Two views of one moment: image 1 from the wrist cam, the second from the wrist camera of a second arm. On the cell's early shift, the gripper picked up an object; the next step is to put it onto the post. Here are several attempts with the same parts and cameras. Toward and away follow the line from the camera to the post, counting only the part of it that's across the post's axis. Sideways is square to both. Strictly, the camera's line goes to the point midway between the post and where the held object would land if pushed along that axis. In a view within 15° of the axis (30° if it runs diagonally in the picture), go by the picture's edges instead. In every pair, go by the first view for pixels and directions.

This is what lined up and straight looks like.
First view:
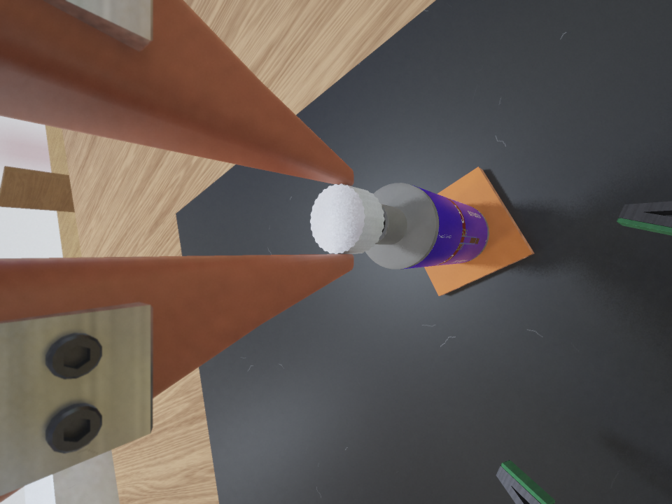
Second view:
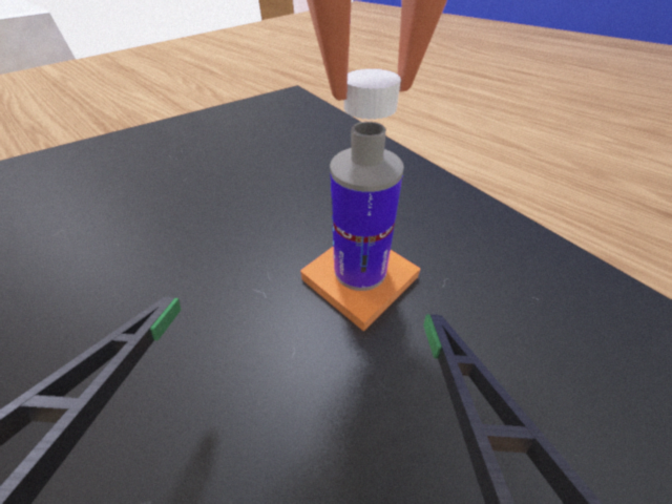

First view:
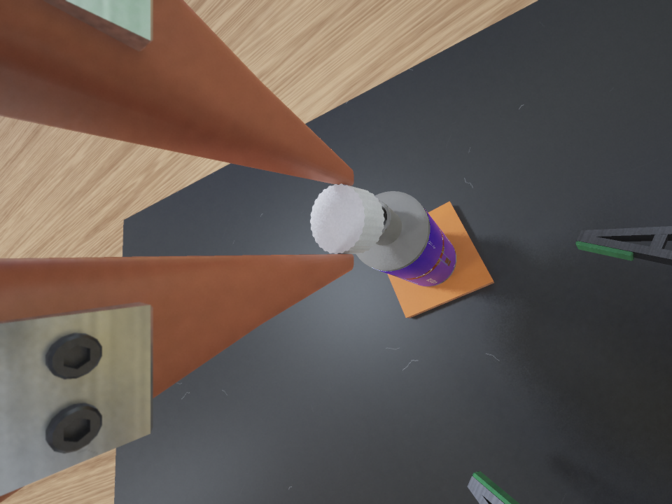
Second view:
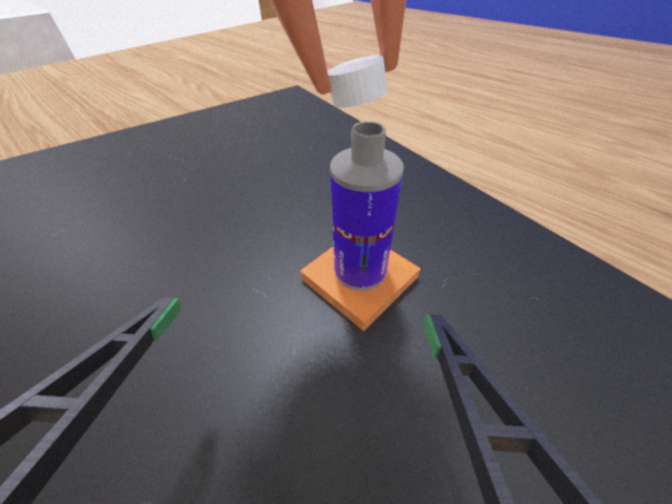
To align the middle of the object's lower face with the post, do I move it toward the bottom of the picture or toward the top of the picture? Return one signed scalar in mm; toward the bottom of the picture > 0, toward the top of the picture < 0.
-5.2

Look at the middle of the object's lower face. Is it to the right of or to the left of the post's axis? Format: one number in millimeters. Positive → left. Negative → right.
0.1

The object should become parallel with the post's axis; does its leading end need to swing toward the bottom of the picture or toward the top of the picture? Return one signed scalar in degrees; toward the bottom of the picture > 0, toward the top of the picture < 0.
9
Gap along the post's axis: 14.6 mm

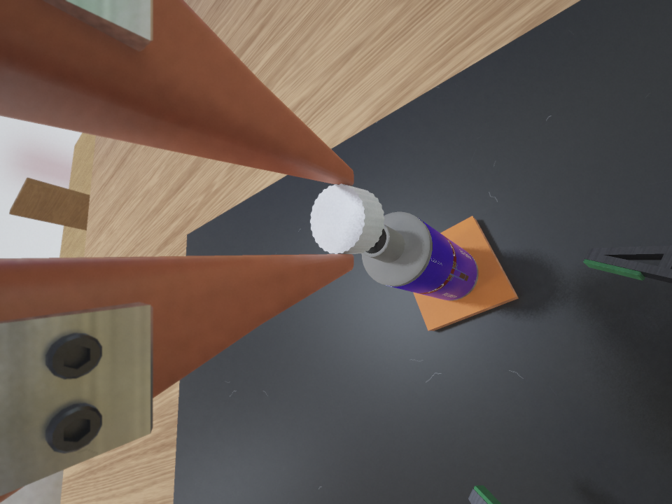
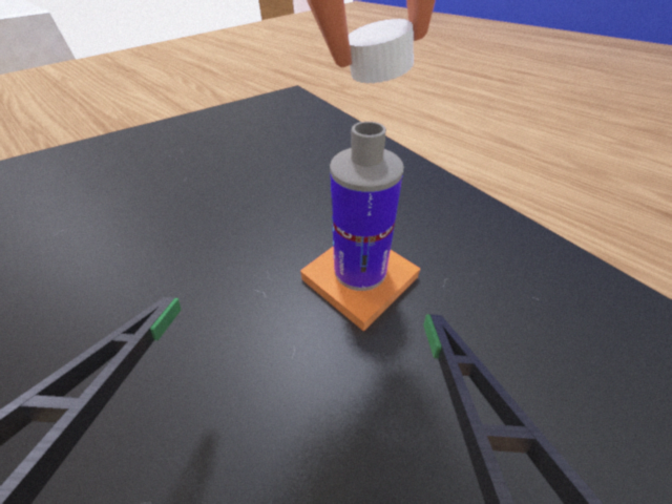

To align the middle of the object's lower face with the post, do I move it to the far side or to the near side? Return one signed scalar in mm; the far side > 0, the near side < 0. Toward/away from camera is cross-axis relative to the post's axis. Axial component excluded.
8.7
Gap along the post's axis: 26.9 mm

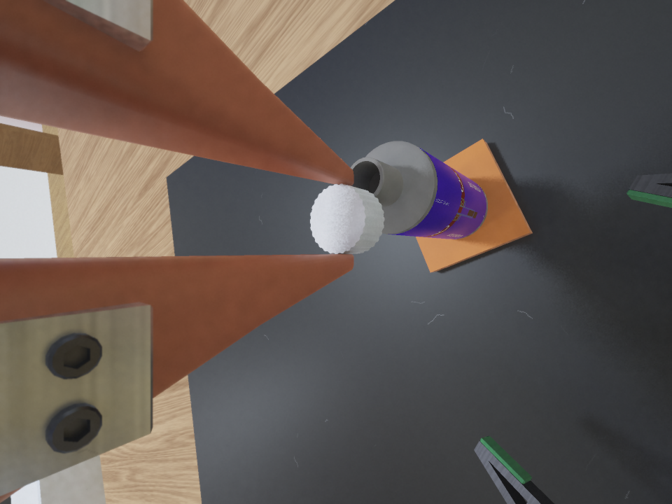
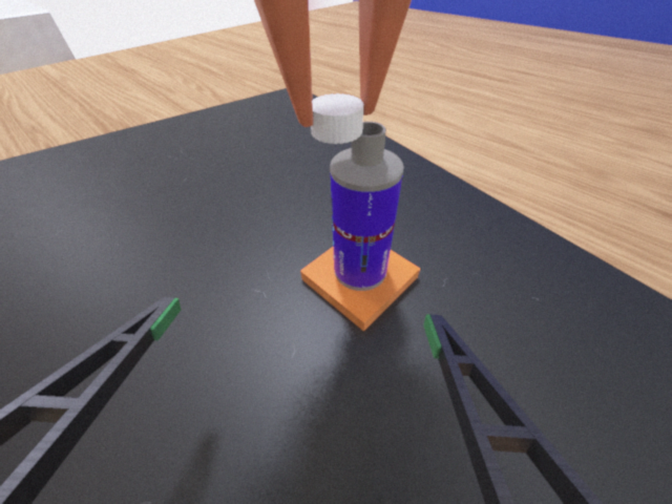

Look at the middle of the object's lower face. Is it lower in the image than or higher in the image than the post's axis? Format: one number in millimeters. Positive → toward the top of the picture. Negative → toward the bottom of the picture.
-14.9

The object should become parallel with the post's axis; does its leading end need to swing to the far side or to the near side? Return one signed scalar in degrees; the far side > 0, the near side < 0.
0
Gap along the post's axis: 0.2 mm

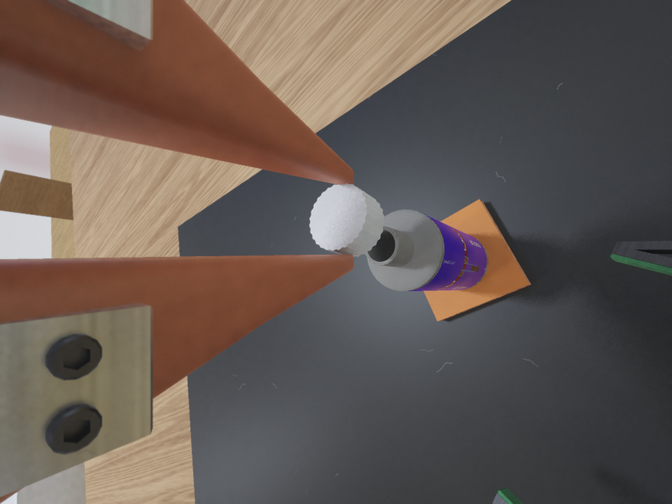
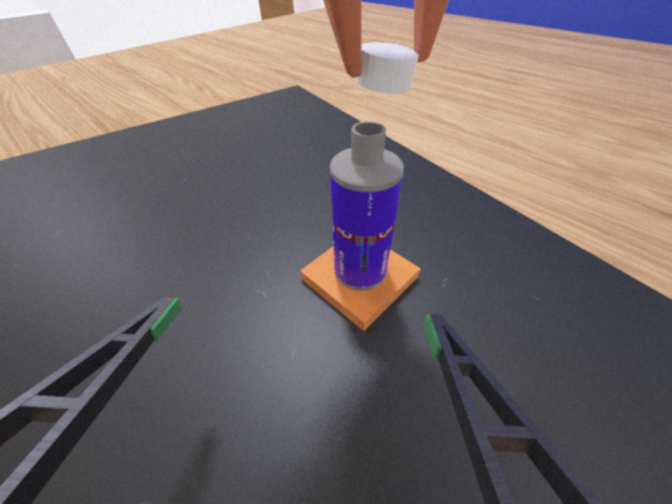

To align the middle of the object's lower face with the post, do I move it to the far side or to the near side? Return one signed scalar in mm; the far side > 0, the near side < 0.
-1.2

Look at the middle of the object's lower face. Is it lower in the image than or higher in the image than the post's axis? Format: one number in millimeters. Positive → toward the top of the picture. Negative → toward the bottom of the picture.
5.2
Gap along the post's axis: 18.4 mm

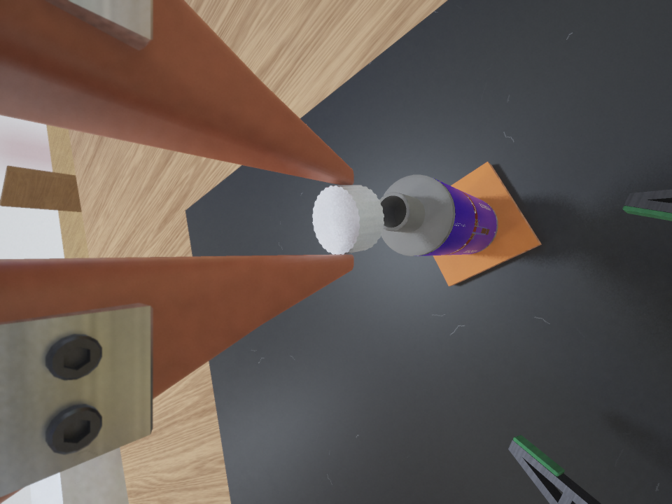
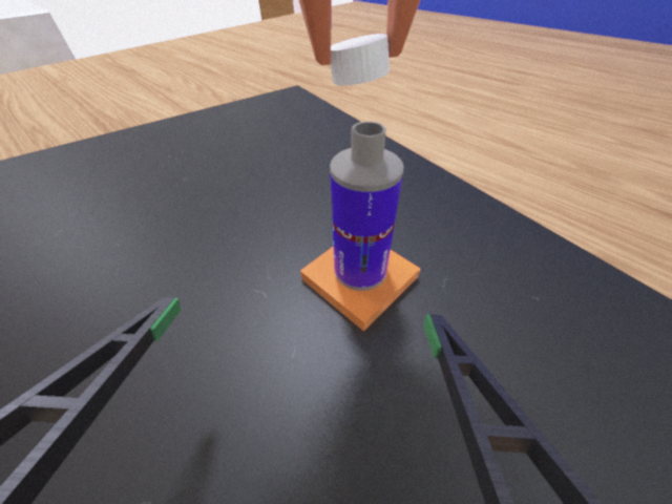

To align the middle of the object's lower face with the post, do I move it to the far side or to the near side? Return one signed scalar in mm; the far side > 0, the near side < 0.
-0.4

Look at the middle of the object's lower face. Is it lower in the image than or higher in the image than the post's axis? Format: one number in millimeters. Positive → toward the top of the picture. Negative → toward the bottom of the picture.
-4.5

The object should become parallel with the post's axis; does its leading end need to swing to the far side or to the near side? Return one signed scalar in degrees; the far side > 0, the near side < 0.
7
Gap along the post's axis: 21.7 mm
